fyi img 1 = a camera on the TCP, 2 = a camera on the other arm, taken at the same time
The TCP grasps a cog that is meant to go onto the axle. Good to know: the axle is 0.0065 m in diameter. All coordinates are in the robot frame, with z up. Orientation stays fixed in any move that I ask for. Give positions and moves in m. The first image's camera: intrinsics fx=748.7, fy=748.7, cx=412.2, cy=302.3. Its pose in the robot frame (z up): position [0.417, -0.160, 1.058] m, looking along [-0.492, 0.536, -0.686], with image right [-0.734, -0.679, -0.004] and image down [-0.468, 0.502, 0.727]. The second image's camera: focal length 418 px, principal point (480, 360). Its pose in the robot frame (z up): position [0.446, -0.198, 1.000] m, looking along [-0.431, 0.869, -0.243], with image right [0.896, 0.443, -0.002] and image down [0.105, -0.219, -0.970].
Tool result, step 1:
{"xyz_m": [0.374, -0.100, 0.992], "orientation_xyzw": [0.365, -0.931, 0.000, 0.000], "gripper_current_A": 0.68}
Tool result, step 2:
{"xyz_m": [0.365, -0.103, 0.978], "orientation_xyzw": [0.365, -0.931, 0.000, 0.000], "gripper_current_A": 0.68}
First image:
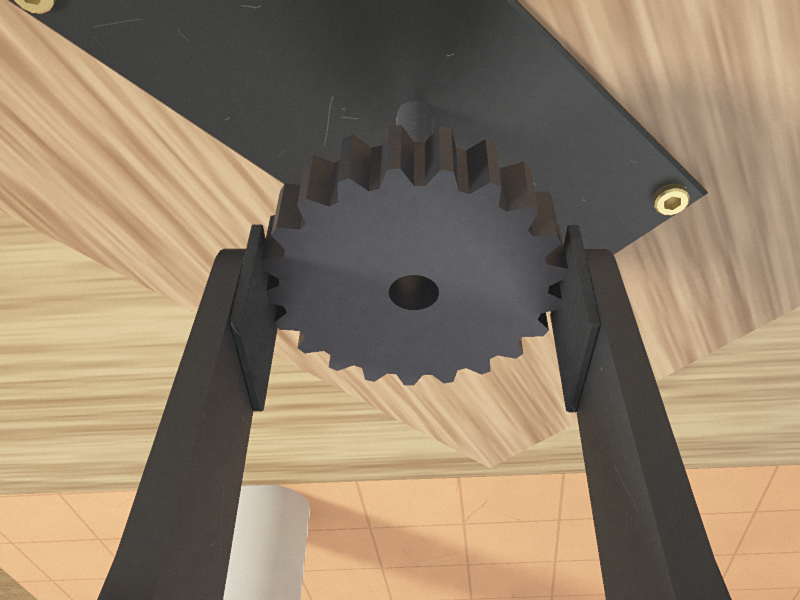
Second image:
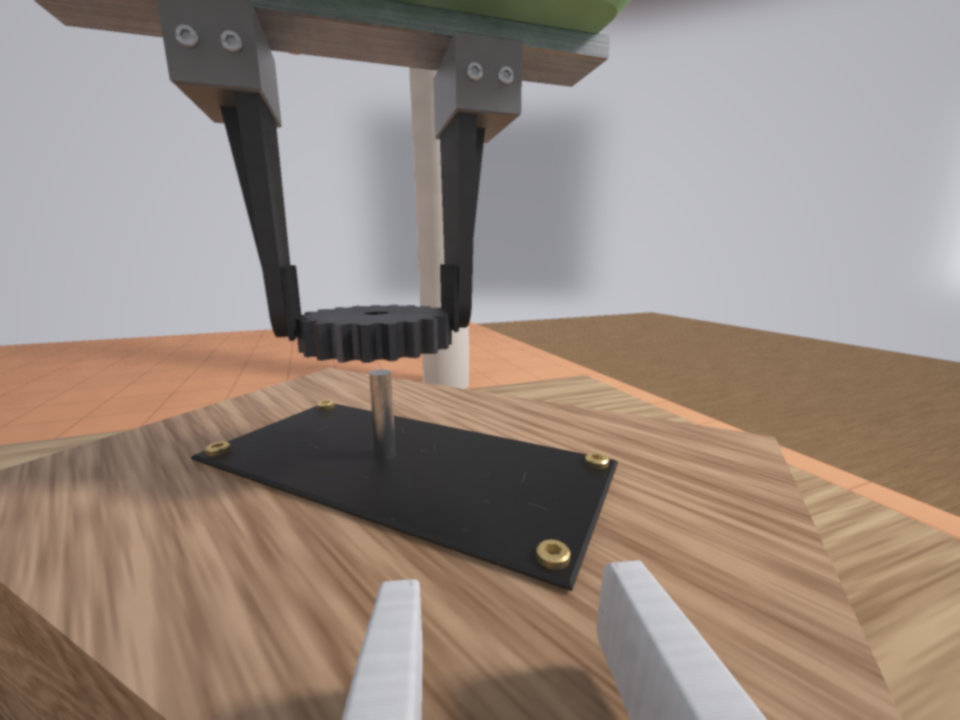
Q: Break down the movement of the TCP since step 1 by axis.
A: [-0.009, -0.003, -0.014]
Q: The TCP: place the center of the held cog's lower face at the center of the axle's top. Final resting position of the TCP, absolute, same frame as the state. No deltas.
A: [0.365, -0.103, 0.970]
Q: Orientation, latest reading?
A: [0.365, -0.931, 0.000, 0.000]
